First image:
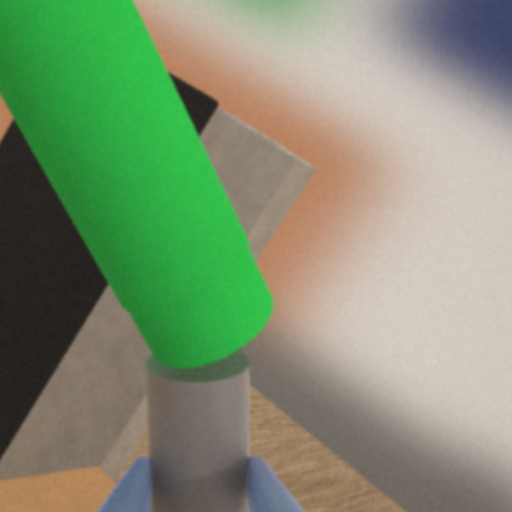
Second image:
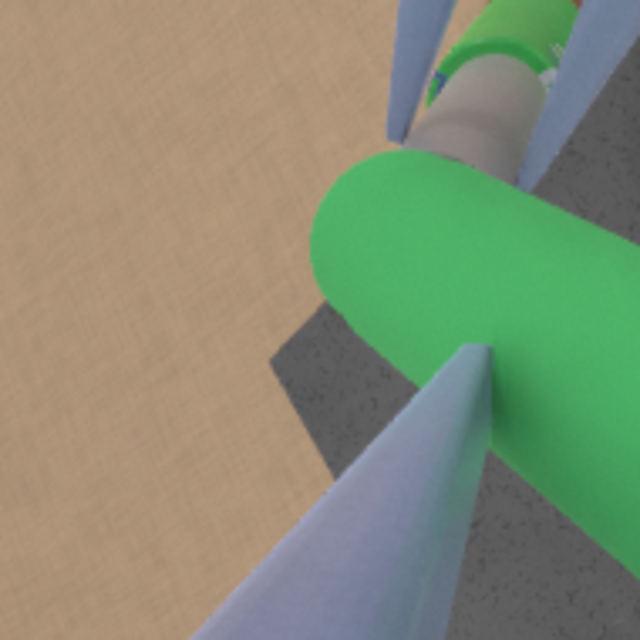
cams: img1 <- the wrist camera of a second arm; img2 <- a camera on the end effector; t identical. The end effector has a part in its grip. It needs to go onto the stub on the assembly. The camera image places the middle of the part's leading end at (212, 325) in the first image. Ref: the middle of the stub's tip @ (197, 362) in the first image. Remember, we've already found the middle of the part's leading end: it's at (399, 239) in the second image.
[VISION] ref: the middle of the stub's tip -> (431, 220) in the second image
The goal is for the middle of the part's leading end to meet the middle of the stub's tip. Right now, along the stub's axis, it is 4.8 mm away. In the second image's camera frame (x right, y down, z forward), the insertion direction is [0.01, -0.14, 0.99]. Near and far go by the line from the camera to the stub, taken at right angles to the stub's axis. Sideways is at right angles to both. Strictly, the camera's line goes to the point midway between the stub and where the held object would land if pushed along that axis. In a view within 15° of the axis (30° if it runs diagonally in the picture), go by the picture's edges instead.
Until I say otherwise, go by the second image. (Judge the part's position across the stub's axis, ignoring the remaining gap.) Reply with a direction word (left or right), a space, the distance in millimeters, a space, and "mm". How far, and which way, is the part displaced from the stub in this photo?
left 1.9 mm

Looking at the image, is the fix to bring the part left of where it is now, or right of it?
The fix is to bring it right.

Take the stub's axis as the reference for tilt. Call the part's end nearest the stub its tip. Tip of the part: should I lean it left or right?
Right.

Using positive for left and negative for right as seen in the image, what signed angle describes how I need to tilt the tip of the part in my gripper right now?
-21°

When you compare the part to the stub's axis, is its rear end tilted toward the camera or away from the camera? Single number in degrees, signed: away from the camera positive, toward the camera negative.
-17

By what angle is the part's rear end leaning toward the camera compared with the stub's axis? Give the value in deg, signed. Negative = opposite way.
17

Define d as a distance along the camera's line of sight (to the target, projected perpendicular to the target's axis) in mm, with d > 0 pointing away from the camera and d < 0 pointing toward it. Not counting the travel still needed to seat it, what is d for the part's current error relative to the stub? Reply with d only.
2.0

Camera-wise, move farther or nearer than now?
Nearer
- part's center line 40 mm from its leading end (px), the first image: (78, 70)
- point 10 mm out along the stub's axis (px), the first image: (196, 293)
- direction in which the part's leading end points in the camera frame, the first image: [0.43, 0.80, 0.41]
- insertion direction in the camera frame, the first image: [0.02, 0.97, 0.25]
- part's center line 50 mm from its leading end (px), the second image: (595, 367)
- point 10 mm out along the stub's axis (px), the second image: (416, 247)
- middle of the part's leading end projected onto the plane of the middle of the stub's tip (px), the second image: (406, 226)
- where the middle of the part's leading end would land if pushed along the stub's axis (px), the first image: (212, 357)
